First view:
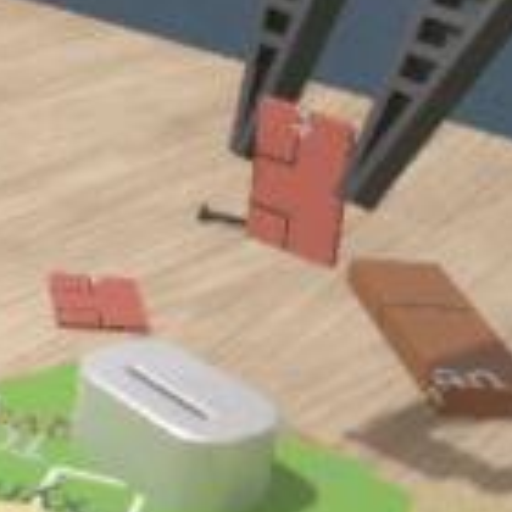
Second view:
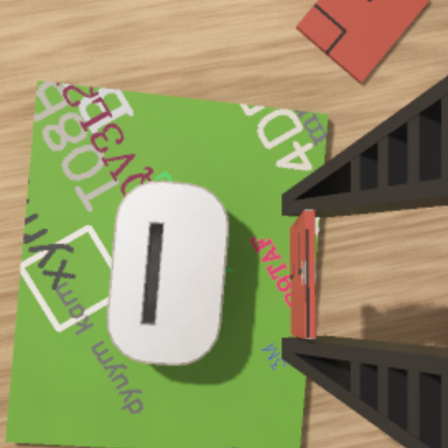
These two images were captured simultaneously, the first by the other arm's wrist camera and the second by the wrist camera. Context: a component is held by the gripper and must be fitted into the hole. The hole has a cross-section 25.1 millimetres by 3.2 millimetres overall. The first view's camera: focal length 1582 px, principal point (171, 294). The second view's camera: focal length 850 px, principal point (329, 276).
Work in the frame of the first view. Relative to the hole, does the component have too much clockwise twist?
No.

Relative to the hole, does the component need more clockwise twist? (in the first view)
Yes.

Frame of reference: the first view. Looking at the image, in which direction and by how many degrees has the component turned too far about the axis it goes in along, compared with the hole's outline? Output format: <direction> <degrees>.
counterclockwise 5

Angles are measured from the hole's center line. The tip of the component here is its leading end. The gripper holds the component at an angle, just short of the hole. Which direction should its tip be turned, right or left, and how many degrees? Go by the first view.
Left, 3 degrees

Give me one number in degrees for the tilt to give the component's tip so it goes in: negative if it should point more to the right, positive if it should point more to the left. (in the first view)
+3°

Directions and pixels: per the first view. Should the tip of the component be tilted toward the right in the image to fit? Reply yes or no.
no

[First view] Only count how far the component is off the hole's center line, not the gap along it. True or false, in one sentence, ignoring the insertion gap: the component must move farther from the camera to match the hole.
False, it must not move farther from the camera.

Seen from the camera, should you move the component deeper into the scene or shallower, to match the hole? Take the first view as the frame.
Shallower

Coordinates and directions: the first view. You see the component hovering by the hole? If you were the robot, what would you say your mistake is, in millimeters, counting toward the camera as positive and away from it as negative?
-25.2 mm

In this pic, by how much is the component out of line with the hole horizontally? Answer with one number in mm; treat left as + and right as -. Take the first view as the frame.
-20.8 mm

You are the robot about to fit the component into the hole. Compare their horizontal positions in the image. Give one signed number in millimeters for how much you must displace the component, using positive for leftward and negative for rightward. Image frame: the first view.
+20.8 mm
